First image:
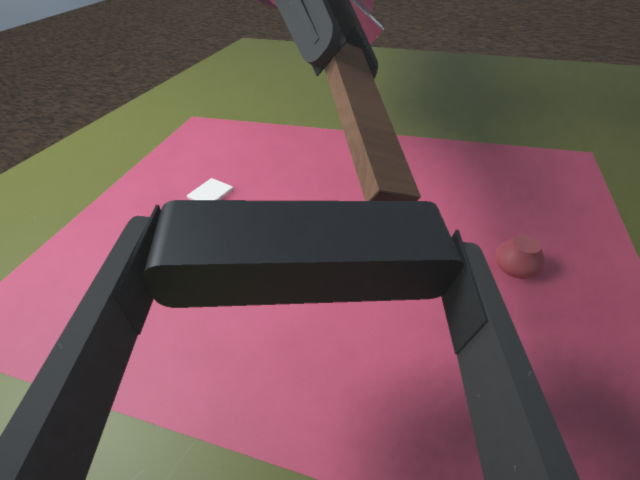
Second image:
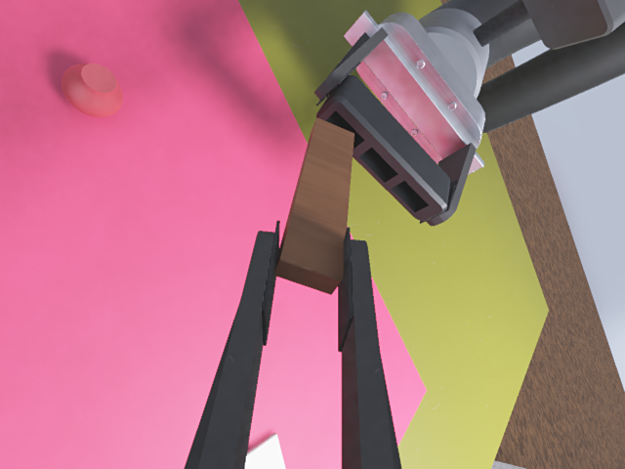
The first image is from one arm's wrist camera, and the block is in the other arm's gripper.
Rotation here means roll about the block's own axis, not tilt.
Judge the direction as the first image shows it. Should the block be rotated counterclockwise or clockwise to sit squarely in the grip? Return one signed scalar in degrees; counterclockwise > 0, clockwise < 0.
-16

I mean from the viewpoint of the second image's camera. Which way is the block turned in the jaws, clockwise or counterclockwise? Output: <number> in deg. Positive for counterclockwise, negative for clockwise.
-16
